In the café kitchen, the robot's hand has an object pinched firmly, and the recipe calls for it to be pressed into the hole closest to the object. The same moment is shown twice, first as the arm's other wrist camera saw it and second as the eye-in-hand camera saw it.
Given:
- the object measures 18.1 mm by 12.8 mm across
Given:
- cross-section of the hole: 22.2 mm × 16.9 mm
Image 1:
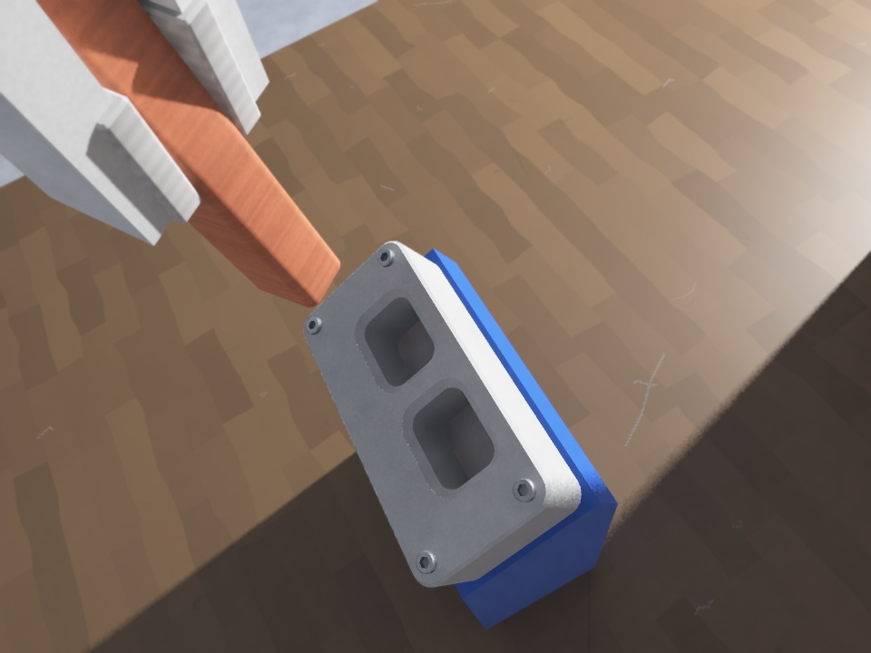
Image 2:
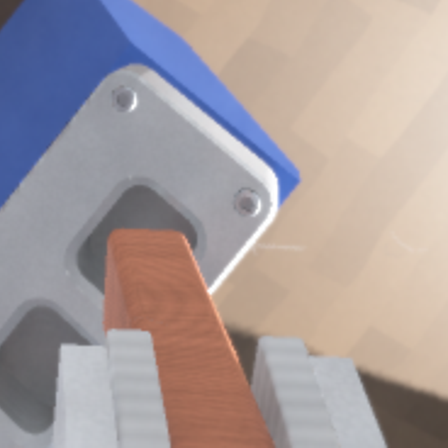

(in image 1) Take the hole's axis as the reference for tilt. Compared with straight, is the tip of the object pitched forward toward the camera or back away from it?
The tip is pitched back away from the camera.

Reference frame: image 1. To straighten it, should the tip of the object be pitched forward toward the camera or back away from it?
The tip should be pitched forward toward the camera.

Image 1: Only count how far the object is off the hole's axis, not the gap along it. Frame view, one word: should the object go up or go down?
down

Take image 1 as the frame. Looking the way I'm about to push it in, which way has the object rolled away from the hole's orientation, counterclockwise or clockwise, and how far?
Counterclockwise, 35.1°.

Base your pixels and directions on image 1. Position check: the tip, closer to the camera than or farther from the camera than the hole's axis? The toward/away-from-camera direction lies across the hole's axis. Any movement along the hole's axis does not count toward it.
farther
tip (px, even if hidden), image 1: (298, 275)
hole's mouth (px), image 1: (393, 339)
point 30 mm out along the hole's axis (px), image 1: (316, 309)
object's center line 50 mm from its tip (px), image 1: (151, 113)
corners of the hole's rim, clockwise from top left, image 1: (355, 328), (398, 288), (435, 351), (388, 391)
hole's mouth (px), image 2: (134, 251)
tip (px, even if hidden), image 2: (144, 282)
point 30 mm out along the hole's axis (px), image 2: (112, 291)
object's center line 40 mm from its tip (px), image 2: (189, 427)
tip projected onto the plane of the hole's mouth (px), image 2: (166, 236)
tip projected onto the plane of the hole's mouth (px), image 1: (391, 315)
